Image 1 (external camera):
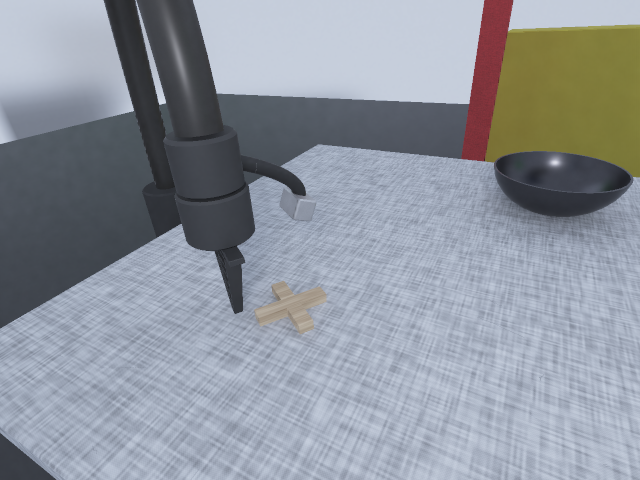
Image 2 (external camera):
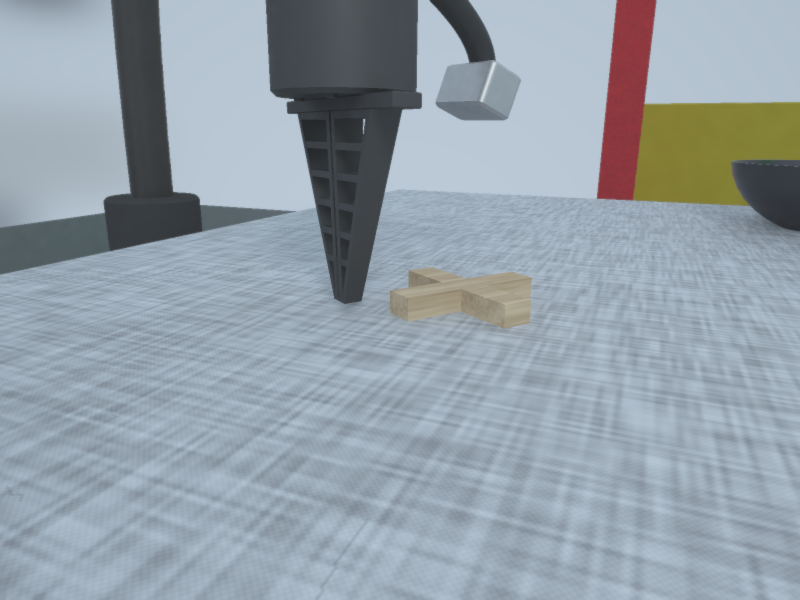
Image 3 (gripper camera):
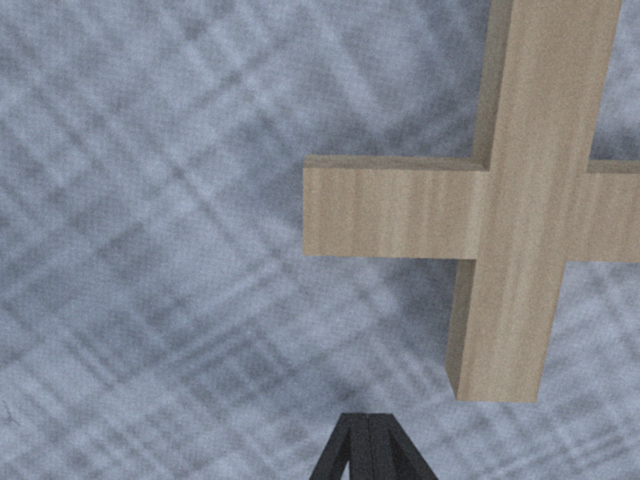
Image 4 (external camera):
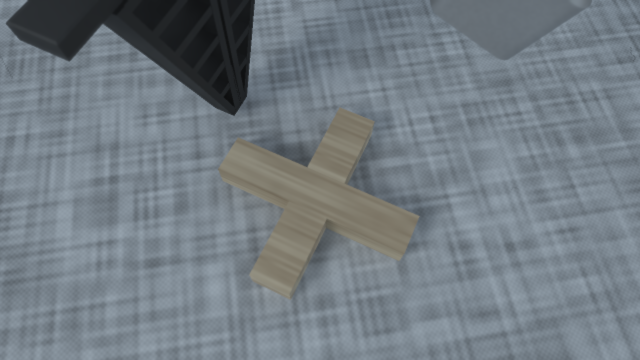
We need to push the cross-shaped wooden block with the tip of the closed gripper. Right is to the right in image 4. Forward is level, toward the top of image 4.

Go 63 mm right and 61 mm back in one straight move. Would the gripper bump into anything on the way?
Yes.
